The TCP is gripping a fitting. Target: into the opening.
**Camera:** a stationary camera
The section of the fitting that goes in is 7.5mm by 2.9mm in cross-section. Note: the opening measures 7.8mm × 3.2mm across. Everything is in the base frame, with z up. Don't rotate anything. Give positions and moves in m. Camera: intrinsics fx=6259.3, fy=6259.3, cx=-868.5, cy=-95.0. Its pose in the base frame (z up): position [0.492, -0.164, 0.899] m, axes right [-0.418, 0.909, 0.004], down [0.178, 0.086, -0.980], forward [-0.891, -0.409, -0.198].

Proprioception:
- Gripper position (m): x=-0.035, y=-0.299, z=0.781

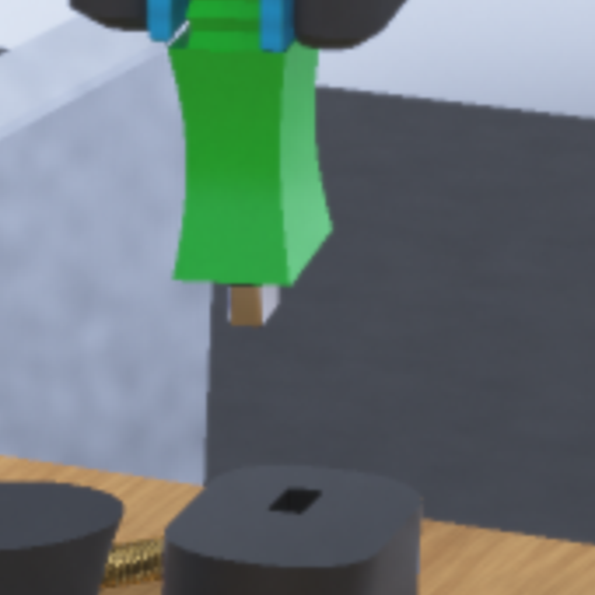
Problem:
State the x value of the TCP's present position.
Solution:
-0.035
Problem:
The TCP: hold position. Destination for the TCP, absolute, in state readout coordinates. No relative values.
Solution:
x=-0.035, y=-0.299, z=0.781
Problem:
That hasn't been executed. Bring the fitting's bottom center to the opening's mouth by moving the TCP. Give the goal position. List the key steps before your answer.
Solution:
Now at x=-0.035, y=-0.299, z=0.781
Move by x=0.004, y=0.005, z=-0.015
x: -0.035 + 0.004 = -0.031
y: -0.299 + 0.005 = -0.294
z: 0.781 - 0.015 = 0.766
Answer: x=-0.031, y=-0.294, z=0.766
